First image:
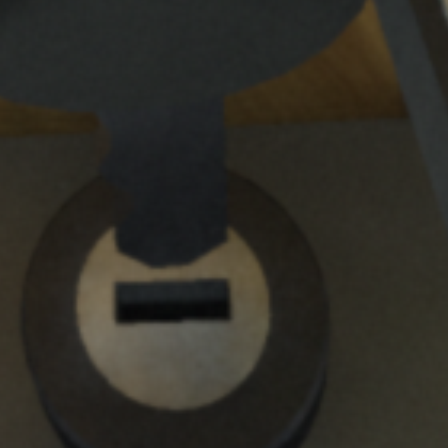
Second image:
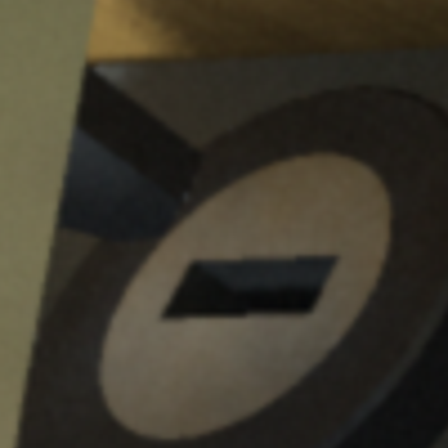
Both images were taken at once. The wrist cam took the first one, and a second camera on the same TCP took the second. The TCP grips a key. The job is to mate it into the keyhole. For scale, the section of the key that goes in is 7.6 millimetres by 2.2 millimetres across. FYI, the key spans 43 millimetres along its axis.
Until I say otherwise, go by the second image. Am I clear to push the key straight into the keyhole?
Not yet. Twist the key 4° clockwise, as seen from its back end. Then push it straight in.

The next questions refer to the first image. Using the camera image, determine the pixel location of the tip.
(169, 250)

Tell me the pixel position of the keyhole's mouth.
(172, 301)

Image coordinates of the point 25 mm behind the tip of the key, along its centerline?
(143, 34)

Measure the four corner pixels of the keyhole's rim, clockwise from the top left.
(113, 282), (228, 278), (233, 320), (114, 325)

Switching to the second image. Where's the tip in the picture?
(153, 216)

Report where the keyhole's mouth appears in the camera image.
(250, 287)

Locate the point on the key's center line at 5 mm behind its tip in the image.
(84, 167)

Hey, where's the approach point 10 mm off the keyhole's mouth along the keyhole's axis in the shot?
(125, 199)

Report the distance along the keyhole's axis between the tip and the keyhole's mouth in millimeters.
8 mm

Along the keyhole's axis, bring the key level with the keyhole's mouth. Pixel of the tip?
(254, 287)

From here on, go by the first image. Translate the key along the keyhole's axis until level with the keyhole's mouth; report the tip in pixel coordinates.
(175, 301)
